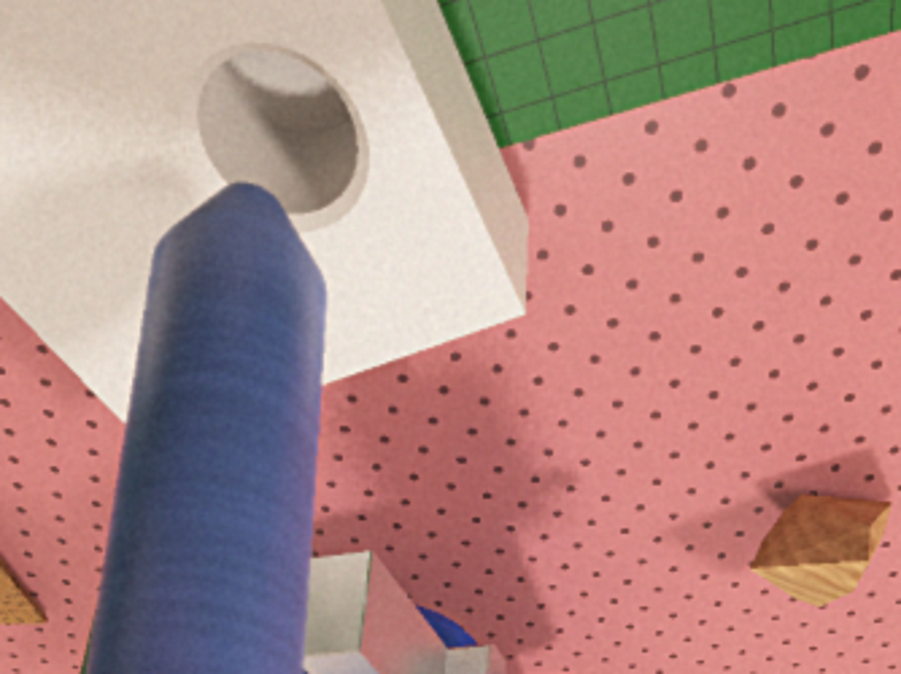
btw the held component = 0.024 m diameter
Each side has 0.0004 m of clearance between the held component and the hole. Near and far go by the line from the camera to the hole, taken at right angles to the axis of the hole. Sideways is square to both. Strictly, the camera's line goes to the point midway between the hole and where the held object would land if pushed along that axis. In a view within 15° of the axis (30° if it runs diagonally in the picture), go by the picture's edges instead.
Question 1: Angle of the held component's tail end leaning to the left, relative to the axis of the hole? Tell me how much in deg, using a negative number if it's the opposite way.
-5.7
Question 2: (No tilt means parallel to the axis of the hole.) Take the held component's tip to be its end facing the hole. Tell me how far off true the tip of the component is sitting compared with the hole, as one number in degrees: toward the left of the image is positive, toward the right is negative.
5.7°
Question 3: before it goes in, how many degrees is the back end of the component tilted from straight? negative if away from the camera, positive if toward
-5.1°
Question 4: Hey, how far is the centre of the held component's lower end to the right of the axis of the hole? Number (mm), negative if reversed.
-1.3
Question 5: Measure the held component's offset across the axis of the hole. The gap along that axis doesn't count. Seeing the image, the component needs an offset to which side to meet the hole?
The right
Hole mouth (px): (276, 145)
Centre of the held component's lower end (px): (249, 214)
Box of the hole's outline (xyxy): [194, 58, 356, 221]
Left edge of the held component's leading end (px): (213, 201)
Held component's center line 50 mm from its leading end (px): (218, 498)
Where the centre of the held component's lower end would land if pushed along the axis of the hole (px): (268, 143)
